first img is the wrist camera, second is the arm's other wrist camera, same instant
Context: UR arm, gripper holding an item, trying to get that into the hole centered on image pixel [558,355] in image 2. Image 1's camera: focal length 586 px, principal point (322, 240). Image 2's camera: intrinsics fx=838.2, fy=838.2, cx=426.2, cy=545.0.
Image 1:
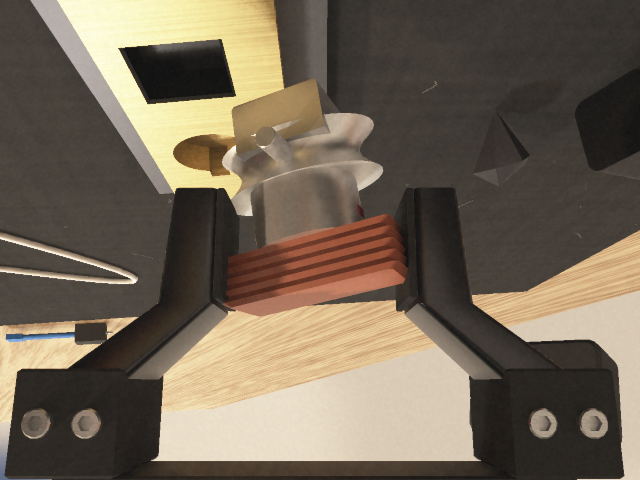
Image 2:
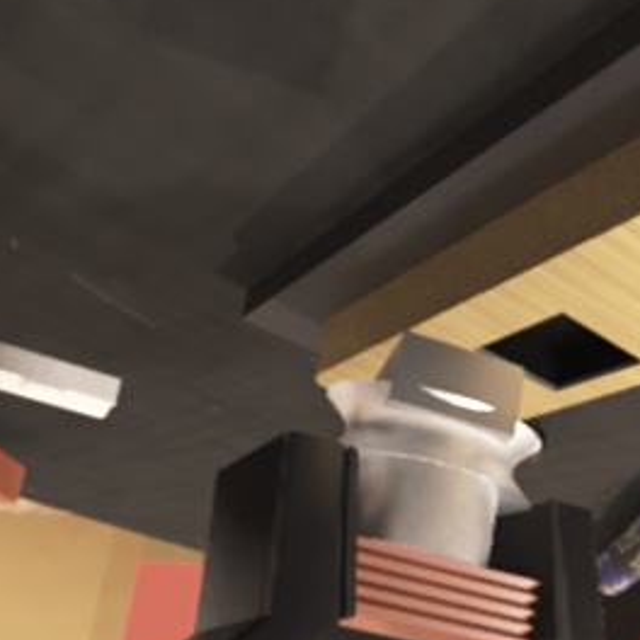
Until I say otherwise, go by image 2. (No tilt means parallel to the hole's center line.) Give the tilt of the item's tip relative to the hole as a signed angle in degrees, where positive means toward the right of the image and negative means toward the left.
+2°
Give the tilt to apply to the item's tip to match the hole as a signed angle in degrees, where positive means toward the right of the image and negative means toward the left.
-2°
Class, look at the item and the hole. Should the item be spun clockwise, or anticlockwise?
clockwise
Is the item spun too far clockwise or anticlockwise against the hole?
anticlockwise
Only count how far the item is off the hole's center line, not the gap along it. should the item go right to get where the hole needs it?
yes
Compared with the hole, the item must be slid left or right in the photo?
Right
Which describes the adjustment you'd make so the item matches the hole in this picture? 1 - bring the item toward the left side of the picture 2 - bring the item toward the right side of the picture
2
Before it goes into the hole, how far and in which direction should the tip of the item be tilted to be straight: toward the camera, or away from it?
2° toward the camera
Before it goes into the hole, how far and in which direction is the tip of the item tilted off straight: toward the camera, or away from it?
2° away from the camera
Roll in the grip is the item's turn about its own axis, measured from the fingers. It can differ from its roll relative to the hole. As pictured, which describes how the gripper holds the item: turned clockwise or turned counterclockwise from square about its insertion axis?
It's held turned counterclockwise from square.
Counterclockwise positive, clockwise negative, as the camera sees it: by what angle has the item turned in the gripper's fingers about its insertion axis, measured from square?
21°
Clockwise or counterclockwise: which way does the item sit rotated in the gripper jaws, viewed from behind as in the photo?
Counterclockwise
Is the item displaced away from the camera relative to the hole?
No
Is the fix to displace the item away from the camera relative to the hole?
Yes
